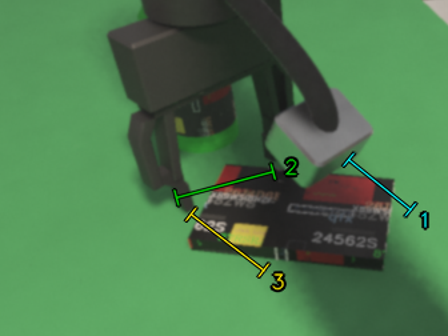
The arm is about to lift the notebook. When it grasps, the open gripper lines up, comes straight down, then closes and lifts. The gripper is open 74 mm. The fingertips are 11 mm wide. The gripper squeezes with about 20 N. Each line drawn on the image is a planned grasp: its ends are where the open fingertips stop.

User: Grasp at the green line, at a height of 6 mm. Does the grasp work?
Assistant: No.
